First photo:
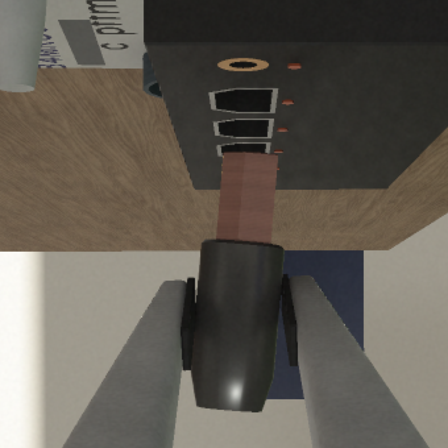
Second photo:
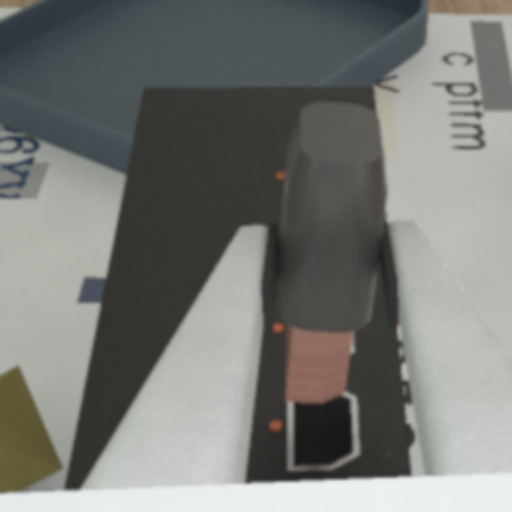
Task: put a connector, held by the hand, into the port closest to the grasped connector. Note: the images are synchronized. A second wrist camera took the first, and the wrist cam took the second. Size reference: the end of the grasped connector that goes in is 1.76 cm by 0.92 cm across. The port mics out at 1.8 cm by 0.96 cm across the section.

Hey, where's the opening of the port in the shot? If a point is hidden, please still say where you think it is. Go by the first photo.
[243, 100]

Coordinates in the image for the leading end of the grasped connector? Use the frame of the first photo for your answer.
[250, 159]

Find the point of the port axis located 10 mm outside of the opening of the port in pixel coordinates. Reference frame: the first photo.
[243, 159]

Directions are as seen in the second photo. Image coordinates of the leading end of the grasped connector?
[314, 366]

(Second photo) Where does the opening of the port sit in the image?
[322, 425]

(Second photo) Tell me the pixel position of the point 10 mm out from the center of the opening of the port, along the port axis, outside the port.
[322, 379]

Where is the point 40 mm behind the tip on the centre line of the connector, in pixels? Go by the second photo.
[338, 151]

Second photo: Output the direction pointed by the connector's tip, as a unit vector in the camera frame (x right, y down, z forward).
[-0.10, 0.79, 0.60]

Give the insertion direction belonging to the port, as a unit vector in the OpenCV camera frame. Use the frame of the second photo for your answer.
[-0.01, 0.79, 0.61]

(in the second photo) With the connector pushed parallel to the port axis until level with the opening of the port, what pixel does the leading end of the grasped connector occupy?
[315, 410]

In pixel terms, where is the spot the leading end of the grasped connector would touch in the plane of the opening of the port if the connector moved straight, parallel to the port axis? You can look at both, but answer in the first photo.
[250, 105]

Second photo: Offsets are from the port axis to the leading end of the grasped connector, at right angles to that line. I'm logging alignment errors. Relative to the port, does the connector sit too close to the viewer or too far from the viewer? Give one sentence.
It sits too far from the viewer.

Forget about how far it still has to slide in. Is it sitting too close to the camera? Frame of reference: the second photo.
No

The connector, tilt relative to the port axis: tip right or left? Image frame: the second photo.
left

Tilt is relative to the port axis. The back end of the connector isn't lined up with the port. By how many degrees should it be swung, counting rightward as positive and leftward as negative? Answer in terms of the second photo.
-5°

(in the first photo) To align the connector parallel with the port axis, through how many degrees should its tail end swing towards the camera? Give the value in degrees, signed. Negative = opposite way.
0

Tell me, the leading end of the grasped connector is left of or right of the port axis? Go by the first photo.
right

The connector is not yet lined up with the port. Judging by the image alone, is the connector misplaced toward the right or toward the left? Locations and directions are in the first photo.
Toward the right
